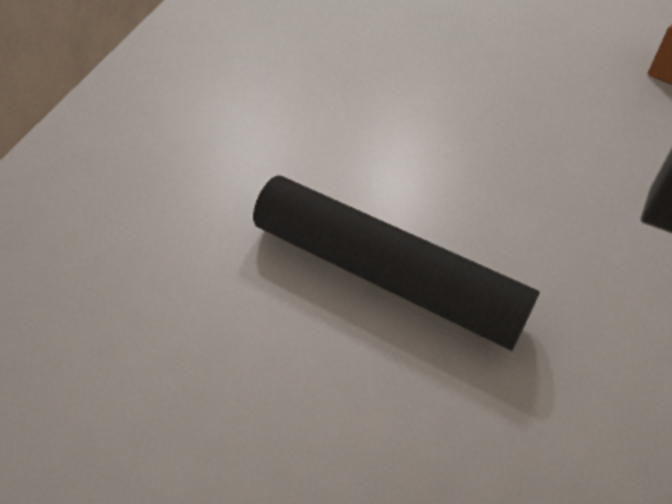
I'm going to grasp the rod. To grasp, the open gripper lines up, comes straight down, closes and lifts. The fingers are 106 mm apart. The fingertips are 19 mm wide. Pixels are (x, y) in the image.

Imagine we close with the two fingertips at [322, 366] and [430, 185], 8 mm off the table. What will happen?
It's held firmly, and lifts cleanly.
